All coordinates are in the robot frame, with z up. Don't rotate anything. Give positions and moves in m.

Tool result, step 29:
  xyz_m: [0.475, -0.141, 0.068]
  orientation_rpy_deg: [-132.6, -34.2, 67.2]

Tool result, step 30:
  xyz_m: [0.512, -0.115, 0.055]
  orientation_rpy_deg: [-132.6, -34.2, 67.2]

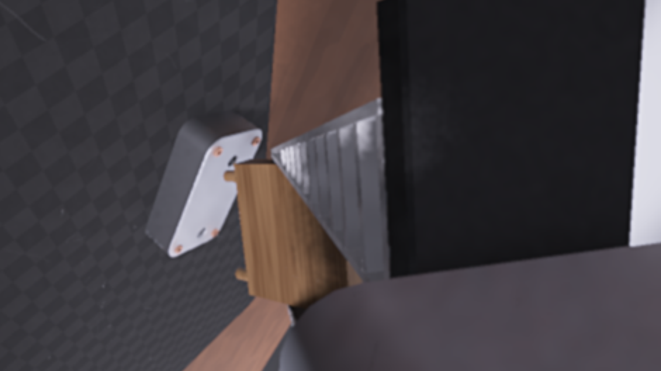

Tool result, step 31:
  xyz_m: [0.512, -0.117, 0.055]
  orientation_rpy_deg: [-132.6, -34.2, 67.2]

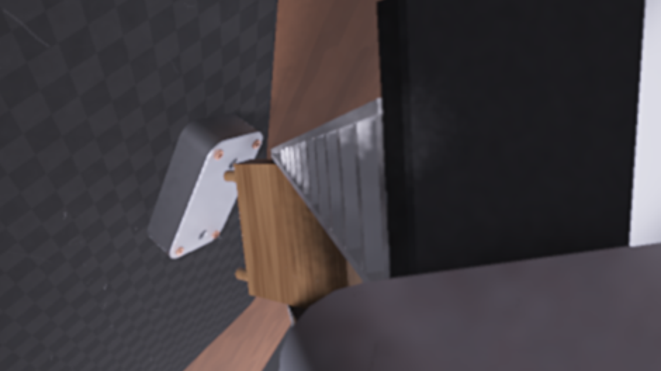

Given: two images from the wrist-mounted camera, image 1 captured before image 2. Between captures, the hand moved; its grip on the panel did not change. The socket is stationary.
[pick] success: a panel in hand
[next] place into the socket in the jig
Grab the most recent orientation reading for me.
[-132.6, -34.2, 67.2]
